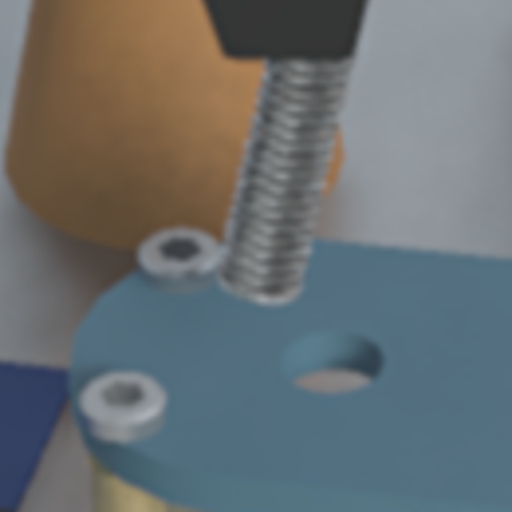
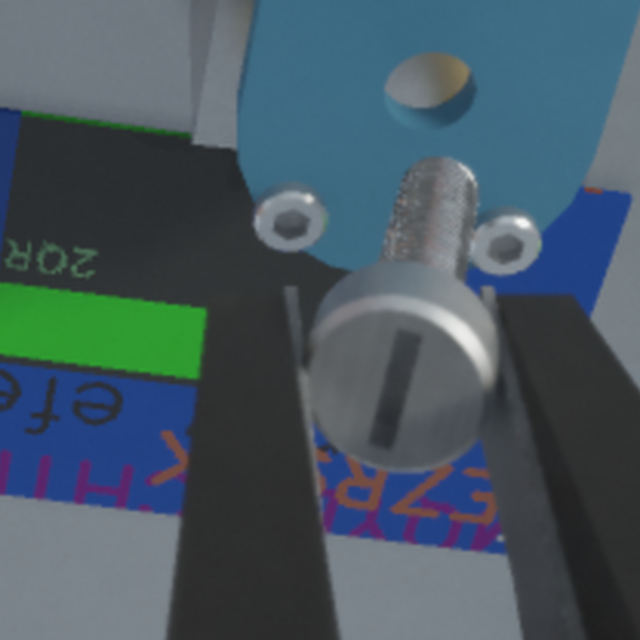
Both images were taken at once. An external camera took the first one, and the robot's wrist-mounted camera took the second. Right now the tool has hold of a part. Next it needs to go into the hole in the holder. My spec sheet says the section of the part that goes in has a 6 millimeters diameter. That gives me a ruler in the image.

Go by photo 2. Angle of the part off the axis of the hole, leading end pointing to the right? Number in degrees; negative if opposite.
+10
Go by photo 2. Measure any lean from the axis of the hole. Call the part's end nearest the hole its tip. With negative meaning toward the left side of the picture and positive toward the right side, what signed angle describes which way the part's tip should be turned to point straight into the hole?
-10°
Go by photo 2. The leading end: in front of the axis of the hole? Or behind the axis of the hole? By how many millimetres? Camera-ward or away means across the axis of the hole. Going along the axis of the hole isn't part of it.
Behind, 5 mm
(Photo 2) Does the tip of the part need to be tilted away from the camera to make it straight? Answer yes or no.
no
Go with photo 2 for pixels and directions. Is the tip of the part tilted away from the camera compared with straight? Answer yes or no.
yes
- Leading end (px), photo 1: (257, 287)
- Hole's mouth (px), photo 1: (332, 361)
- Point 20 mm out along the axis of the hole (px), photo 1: (326, 113)
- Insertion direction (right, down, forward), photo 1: [0.00, 0.78, 0.62]
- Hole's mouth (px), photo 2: (430, 91)
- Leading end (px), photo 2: (439, 191)
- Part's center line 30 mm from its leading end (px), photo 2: (397, 379)
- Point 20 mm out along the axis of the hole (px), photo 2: (472, 250)
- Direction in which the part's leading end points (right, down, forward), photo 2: [0.24, -0.25, 0.94]
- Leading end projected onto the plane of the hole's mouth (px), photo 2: (427, 146)
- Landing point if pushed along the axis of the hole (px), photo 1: (259, 361)
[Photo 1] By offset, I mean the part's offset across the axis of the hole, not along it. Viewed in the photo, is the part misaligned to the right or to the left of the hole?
Left
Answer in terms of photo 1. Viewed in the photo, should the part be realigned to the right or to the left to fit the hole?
Right
